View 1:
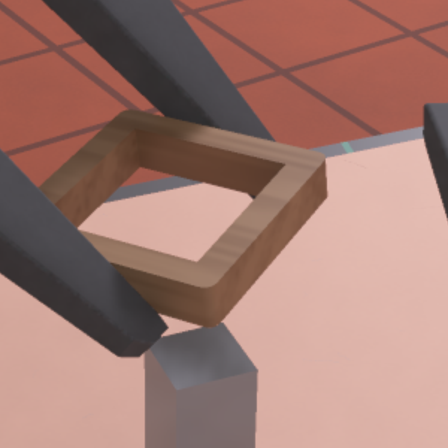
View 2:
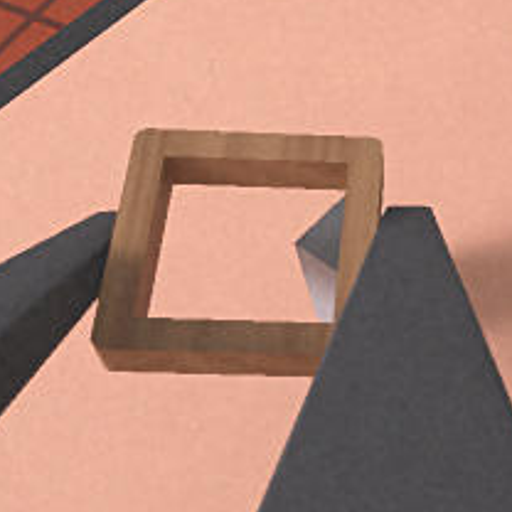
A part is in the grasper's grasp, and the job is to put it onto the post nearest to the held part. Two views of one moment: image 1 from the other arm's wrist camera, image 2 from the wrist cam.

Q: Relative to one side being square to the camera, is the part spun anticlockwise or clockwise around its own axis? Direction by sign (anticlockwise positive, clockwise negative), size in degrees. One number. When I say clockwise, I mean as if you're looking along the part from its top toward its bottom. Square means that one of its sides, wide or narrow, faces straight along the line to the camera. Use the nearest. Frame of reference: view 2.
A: -18
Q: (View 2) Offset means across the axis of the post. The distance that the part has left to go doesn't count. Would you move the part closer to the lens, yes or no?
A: No
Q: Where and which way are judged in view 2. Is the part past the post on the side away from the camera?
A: No
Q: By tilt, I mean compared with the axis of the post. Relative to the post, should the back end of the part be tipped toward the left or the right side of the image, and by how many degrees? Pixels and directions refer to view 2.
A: Toward the left side, 4 degrees
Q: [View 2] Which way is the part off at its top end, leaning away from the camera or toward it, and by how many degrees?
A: Toward the camera, 5°
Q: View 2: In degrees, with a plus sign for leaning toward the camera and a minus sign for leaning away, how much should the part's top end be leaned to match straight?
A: -5°
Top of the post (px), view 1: (200, 355)
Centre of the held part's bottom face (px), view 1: (168, 231)
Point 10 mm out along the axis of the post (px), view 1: (201, 282)
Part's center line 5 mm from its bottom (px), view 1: (164, 196)
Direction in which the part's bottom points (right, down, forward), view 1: [0.08, 0.84, 0.53]
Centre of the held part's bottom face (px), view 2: (251, 262)
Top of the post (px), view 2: (349, 236)
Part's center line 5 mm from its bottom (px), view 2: (246, 239)
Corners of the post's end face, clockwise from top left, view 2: (293, 243), (347, 192), (405, 229), (352, 282)
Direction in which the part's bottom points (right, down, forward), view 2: [-0.07, 0.54, 0.84]
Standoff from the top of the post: 8.6 mm
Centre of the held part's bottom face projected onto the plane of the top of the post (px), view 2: (266, 302)
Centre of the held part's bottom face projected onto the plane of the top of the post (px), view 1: (168, 290)
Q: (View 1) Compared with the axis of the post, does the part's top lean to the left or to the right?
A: Left
